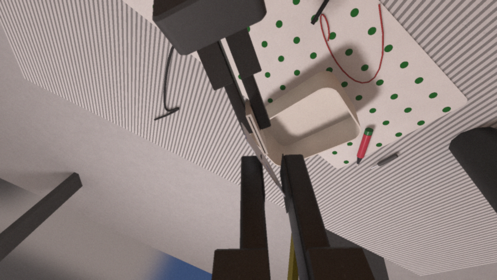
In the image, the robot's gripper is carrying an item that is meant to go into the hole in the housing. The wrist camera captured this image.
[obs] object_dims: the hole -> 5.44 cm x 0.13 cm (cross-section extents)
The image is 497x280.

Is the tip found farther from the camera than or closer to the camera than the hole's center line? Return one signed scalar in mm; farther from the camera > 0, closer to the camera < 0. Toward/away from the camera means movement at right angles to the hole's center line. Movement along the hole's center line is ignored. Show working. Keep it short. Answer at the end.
Tip at [255, 143], hole at [257, 136]
Gap along the axis ≈ 16.5 mm
Pushed straight in, it lands at [254, 134]
Its miss has a component of 1.8 px closer to the camera
Scale that way ≈ 0.73 px/mm
Offset = 1.8 / 0.73 = 2.5 mm
So: -2.5
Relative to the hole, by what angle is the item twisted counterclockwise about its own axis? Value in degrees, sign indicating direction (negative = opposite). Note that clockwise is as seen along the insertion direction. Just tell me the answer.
11
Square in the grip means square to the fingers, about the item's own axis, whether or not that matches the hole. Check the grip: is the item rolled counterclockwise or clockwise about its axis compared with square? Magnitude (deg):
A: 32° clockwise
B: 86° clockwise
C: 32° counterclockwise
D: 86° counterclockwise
C
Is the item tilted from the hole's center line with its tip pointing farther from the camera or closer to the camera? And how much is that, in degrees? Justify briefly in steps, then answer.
Tip at [255, 143]
50 mm back along its center line: [262, 157]
If it were straight, that would be at [258, 176]
The difference has a component of 15.5 px closer to the camera
At about 0.88 px/mm, that's 15.5 / 0.88 = 17.6 mm
Its rear end leans asin(17.6 / 50) = 21° that way, so its tip points farther from the camera
So: 21° farther
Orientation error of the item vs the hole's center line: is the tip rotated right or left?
left
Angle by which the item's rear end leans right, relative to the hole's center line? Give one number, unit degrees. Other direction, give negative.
5
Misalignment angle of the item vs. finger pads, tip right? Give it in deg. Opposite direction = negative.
-4
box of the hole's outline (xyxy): [248, 117, 265, 152]
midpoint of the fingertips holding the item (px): [271, 164]
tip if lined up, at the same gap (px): [258, 144]
